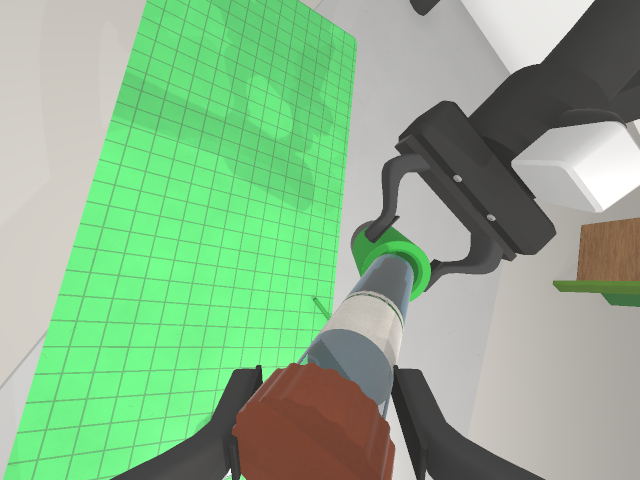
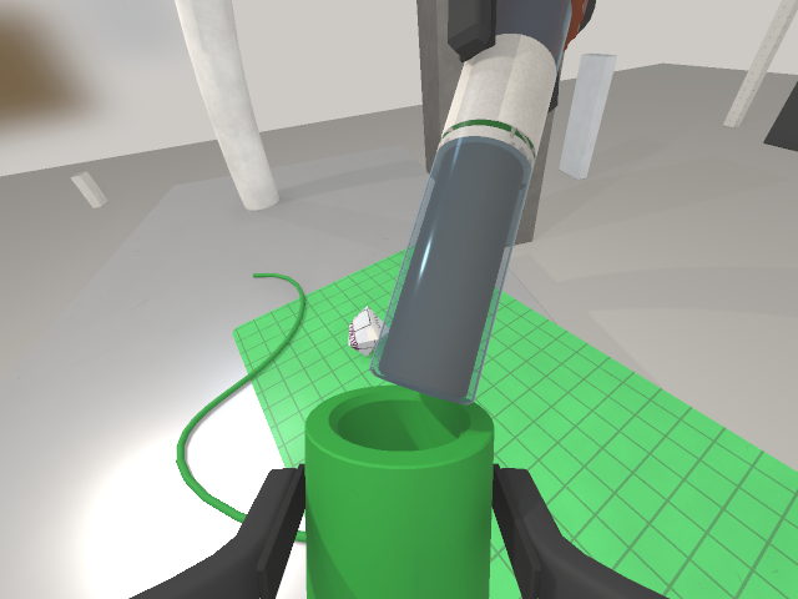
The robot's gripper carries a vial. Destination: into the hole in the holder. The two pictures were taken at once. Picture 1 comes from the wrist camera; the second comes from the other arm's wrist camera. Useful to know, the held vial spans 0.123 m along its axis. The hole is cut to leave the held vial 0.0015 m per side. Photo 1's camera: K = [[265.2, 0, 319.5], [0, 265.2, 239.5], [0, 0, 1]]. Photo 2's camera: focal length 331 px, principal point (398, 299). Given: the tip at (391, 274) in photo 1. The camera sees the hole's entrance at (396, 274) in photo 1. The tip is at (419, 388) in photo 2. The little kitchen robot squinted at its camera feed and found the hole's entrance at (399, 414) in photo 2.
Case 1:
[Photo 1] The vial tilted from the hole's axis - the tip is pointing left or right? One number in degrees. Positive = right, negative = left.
22

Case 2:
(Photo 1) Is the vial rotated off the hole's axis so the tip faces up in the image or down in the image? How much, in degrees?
2° down

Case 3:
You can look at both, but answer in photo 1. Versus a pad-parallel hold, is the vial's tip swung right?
yes

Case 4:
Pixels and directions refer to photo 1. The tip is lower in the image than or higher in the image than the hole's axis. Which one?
higher
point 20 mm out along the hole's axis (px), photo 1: (405, 287)
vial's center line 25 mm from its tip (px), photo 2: (446, 292)
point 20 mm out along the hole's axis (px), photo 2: (400, 332)
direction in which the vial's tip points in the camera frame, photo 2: [-0.29, 0.94, -0.17]
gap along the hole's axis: 6 mm
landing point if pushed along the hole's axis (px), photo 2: (419, 411)
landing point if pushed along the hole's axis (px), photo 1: (388, 271)
